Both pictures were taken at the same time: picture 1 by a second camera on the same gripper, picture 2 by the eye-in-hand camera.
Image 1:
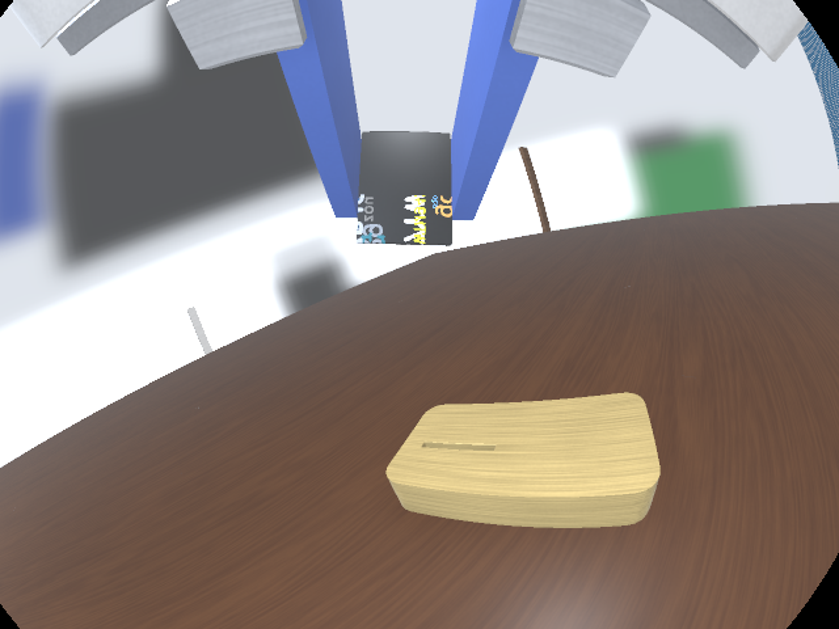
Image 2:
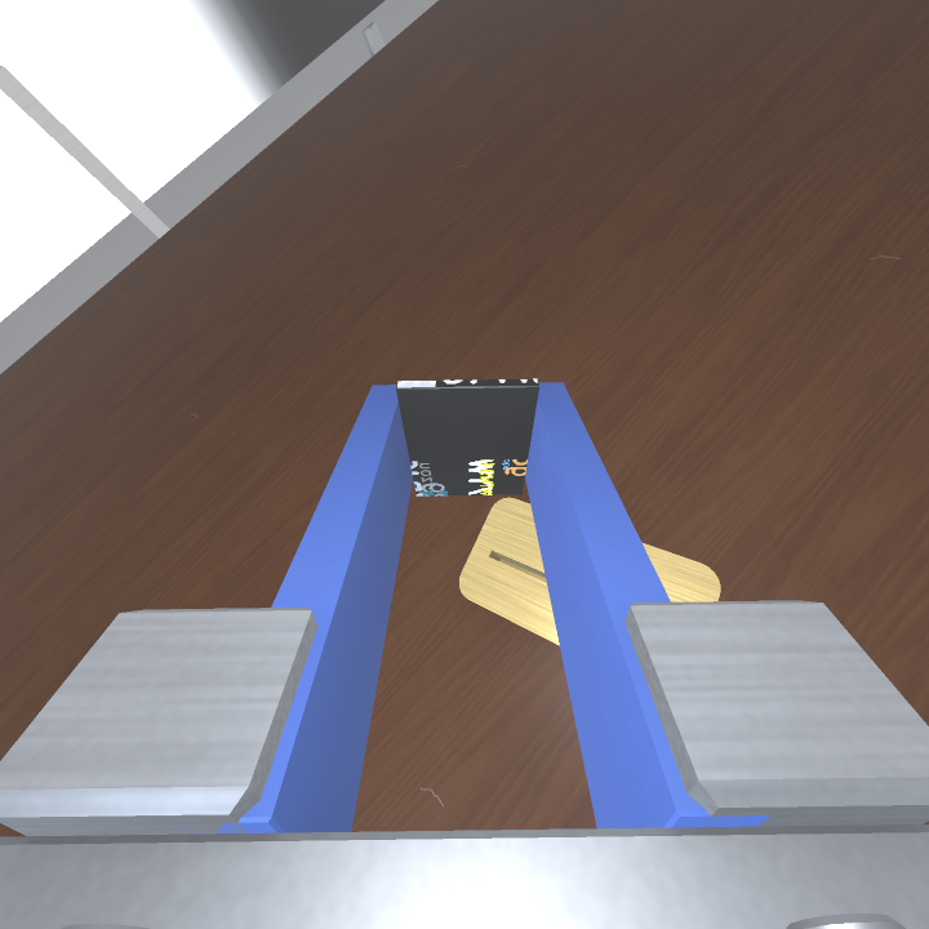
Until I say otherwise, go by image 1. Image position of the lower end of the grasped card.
(404, 244)
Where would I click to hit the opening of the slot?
(456, 446)
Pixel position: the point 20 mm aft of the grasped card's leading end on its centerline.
(405, 171)
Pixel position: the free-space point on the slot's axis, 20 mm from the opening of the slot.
(441, 395)
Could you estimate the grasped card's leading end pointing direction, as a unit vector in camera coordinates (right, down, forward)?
[-0.02, 1.00, 0.06]
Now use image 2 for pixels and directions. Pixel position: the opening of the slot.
(519, 566)
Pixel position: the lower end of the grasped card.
(469, 492)
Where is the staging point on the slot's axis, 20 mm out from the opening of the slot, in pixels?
(505, 551)
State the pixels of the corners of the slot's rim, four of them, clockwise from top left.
(491, 550), (553, 576), (550, 583), (488, 556)
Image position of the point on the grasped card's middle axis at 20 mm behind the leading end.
(468, 432)
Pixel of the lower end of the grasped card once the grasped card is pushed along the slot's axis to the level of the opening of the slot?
(526, 559)
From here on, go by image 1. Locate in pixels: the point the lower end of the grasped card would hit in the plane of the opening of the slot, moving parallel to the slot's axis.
(463, 439)
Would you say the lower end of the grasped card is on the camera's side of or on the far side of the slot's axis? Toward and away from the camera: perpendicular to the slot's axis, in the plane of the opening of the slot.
far side
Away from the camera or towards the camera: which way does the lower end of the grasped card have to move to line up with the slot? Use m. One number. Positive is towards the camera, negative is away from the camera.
+0.002
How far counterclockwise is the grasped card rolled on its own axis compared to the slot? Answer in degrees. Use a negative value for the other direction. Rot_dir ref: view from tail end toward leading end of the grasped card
+30
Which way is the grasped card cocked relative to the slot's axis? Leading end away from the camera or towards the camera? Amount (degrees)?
11° towards
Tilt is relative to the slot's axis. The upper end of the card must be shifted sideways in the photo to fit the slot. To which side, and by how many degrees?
Left, 19°
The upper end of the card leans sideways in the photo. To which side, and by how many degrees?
Right, 19°
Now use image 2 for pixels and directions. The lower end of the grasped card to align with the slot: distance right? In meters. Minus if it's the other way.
-0.002
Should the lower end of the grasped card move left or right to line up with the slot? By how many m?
0.002 m left
